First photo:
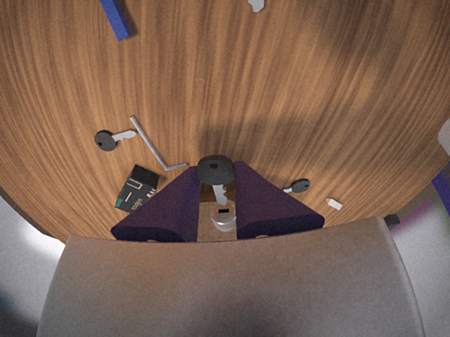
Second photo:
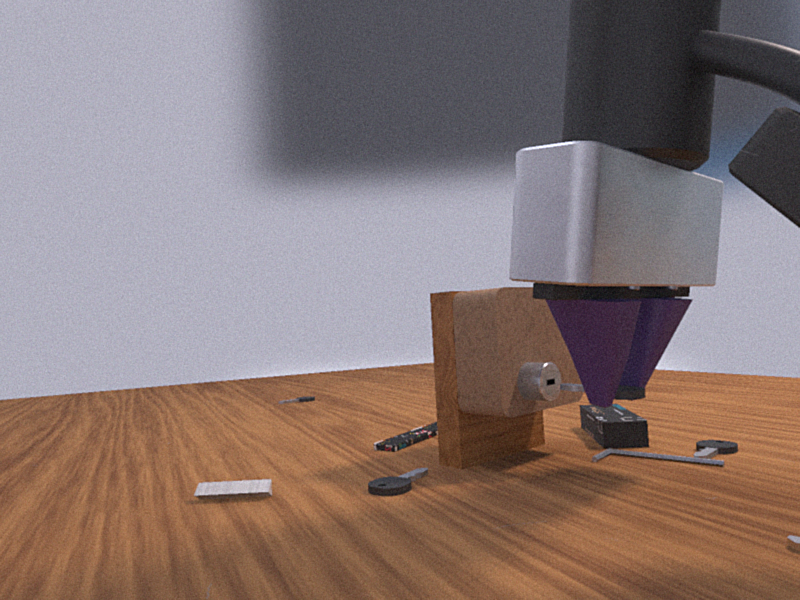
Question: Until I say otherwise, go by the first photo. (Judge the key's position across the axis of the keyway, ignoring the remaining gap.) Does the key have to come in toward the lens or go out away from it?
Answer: in
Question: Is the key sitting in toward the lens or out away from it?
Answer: out
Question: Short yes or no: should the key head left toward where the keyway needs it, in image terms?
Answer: Yes
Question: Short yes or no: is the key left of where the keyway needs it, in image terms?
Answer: No
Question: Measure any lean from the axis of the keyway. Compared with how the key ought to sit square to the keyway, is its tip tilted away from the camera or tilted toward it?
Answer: Toward it
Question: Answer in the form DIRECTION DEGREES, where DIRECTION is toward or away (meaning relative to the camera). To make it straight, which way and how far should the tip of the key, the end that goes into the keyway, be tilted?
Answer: away 2
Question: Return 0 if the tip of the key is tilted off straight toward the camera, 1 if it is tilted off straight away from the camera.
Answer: 0
